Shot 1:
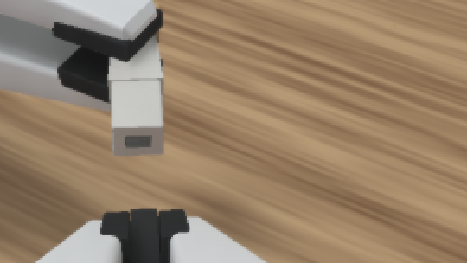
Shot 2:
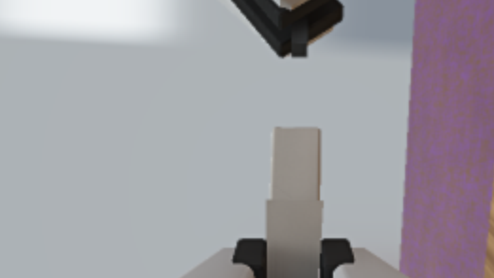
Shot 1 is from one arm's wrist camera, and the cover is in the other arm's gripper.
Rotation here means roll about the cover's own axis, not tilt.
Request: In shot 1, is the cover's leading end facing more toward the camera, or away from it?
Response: Toward
